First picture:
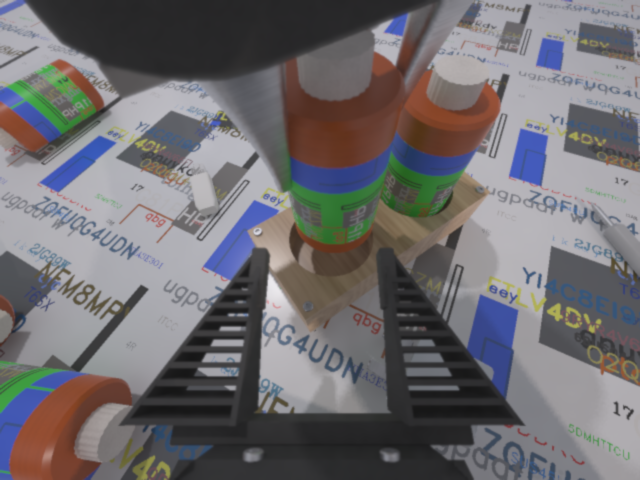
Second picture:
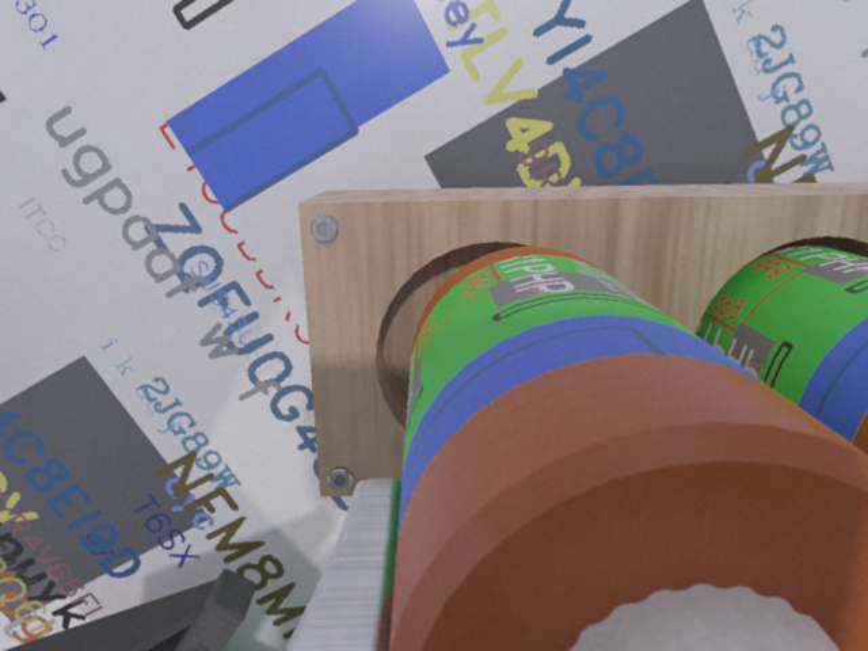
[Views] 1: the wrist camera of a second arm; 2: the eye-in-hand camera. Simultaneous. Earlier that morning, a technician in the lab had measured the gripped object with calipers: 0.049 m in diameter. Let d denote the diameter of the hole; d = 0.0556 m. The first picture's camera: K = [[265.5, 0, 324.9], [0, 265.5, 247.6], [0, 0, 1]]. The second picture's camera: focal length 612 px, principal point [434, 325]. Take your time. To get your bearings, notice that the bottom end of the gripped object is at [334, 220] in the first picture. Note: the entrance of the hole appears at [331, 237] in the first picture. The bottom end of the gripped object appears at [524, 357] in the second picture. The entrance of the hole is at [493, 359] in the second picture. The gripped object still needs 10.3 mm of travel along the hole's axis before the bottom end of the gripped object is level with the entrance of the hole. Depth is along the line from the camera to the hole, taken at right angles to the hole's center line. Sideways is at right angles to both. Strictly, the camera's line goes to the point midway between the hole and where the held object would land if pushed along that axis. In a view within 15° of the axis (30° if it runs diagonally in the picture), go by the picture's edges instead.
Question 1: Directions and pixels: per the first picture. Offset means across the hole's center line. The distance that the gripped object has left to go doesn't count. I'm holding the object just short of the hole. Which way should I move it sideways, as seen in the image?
Left.

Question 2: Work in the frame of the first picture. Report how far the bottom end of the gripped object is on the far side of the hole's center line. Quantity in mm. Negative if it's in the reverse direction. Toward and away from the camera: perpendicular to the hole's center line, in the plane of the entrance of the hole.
6
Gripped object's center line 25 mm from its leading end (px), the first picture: [334, 195]
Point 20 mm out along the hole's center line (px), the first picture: [330, 220]
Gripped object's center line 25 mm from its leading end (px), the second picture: [545, 403]
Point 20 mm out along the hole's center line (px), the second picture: [504, 392]
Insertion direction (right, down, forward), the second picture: [-0.02, -0.28, 0.96]
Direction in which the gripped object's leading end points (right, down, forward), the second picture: [-0.01, -0.28, 0.96]
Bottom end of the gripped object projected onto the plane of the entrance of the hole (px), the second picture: [517, 342]
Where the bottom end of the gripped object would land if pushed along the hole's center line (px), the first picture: [334, 228]
